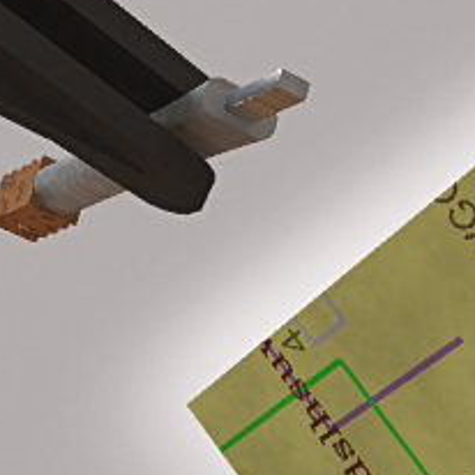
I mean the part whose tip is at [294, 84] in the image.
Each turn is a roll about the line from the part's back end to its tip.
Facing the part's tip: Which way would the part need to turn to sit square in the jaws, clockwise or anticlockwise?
Clockwise
